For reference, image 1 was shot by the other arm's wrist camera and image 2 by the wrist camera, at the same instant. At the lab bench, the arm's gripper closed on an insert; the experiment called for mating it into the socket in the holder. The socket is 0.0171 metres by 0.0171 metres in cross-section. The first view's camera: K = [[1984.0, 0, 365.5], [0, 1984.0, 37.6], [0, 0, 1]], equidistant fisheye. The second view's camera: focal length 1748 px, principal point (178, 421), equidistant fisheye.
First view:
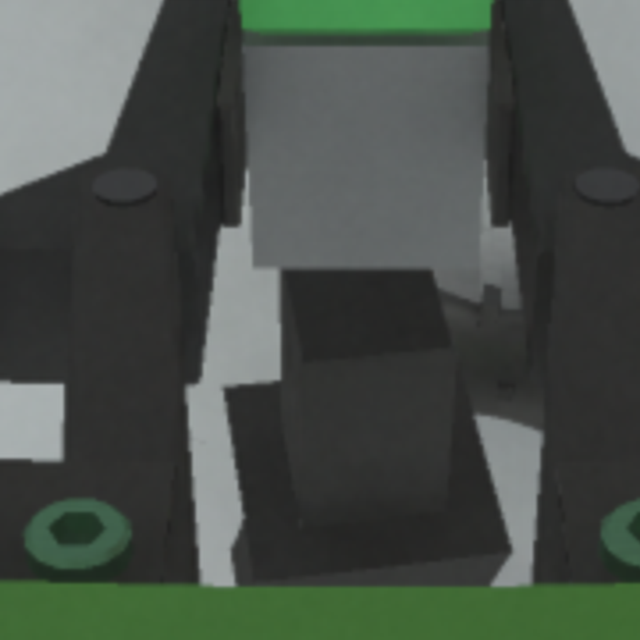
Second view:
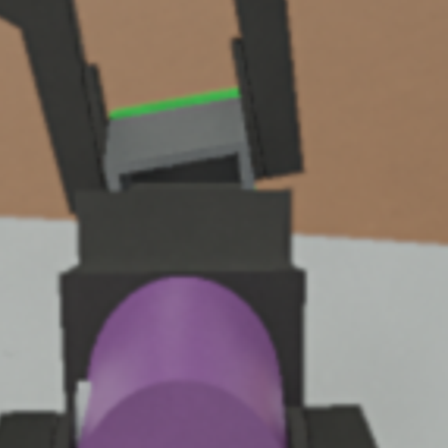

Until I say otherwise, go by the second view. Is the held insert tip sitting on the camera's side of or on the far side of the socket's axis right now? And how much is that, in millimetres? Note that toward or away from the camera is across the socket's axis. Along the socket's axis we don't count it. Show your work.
The second view: tip at (186, 234), socket at (188, 220)
The first view: tip at (366, 304), socket at (366, 195)
Let g be the gap along the axis, d the offset away from the second view's camera, and s the offset to the right in the second view
s ≈ -0.3 mm
In the second view it looks 1.8 mm out along the axis: 0.32 g + 0.95 d = 1.8
In the first view it looks 10.5 mm out along the axis: 0.77 g - 0.64 d - 0.09 s = 10.5
Solving: g = 11.9 mm, d = -2.1 mm
Answer: 2.1 mm to the camera's side
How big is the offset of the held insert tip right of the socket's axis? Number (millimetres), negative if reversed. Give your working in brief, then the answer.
Tip at (186, 234), socket at (188, 220)
Gap along the axis ≈ 11.9 mm
Pushed straight in, it lands at (185, 206)
Its miss has a component of 2.1 px left
Scale that way ≈ 7.02 px/mm
Offset = 2.1 / 7.02 = 0.3 mm
Answer: -0.3
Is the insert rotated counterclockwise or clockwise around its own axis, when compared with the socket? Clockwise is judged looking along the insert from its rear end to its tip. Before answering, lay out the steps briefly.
Across its tip, its midline runs from (134, 234) to (239, 233)
Matched to the socket, that would run from (135, 243) to (238, 225)
So it's rolled about 9° clockwise
Answer: clockwise
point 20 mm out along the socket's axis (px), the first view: (366, 348)
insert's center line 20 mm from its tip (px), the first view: (362, 444)
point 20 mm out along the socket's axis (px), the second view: (190, 269)
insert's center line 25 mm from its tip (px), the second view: (185, 302)
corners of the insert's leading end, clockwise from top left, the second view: (132, 184), (238, 183), (239, 282), (135, 284)
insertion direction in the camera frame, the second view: [-0.01, -0.43, 0.90]
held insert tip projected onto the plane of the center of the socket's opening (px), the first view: (366, 210)
